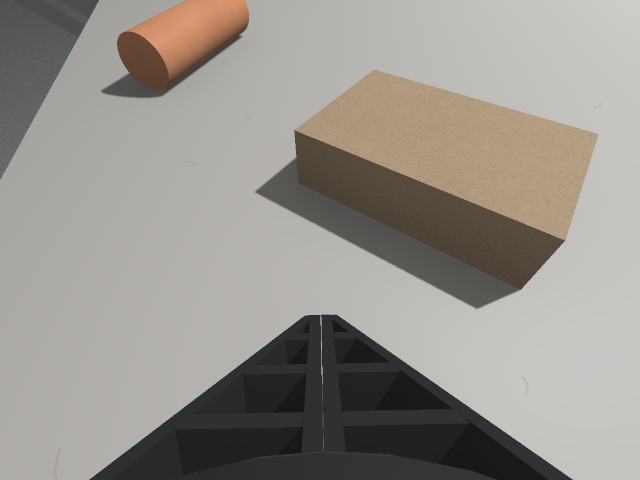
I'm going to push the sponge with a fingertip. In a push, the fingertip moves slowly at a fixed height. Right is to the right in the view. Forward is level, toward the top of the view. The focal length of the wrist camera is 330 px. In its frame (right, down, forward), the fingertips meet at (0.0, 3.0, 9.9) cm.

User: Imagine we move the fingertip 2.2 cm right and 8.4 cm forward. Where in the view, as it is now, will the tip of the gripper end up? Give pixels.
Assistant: (368, 162)

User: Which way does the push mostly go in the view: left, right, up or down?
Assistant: up

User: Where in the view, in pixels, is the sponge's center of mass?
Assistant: (434, 160)

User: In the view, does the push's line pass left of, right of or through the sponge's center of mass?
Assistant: Left of it

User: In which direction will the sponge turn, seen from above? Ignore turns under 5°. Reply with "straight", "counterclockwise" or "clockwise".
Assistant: clockwise
